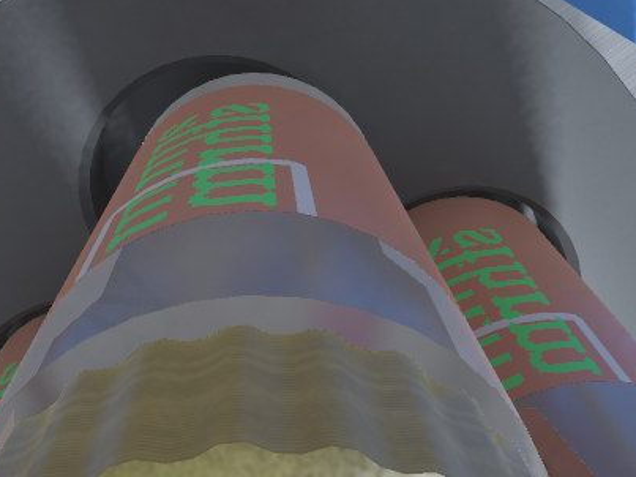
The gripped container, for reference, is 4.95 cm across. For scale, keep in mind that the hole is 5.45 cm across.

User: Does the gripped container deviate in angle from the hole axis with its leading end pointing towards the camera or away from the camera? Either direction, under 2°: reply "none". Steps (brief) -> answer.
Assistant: Leading end at [255, 188]
50 mm back along its center line: [256, 313]
If it were straight, that would be at [269, 341]
The difference has a component of 27.5 px towards the camera
At about 6.19 px/mm, that's 27.5 / 6.19 = 4.4 mm
Its tail end leans asin(4.4 / 50) = 5° that way, so its leading end points away from the camera
So: Away
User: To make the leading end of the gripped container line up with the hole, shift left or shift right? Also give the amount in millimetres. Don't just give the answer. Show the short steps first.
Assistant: Leading end at [255, 188], hole at [219, 189]
Gap along the axis ≈ 4.0 mm
Pushed straight in, it lands at [254, 180]
Its miss has a component of 36.0 px right
Scale that way ≈ 4.74 px/mm
Offset = 36.0 / 4.74 = 7.6 mm
So: 7.6 mm left
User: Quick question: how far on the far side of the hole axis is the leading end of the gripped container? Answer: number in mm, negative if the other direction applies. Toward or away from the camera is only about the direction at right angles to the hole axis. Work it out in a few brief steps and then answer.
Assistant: Leading end at [255, 188], hole at [219, 189]
Gap along the axis ≈ 4.0 mm
Pushed straight in, it lands at [254, 180]
Its miss has a component of 7.0 px towards the camera
Scale that way ≈ 4.33 px/mm
Offset = 7.0 / 4.33 = 1.6 mm
So: -1.6
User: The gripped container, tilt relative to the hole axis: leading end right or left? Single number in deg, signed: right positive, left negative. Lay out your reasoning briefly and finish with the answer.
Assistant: Leading end at [255, 188]
50 mm back along its center line: [256, 313]
If it were straight, that would be at [269, 341]
The difference has a component of 12.4 px left
At about 7.24 px/mm, that's 12.4 / 7.24 = 1.7 mm
Its tail end leans asin(1.7 / 50) = 2° that way, so its leading end points right
So: 2
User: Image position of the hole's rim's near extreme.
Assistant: [214, 64]
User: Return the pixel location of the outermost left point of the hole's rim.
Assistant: [88, 194]
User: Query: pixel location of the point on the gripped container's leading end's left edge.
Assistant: [145, 191]
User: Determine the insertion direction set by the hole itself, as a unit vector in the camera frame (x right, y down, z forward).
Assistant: [-0.07, -0.30, 0.95]
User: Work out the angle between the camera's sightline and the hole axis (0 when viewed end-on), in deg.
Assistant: 25
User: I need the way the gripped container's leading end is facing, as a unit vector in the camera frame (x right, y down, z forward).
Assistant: [-0.04, -0.22, 0.98]
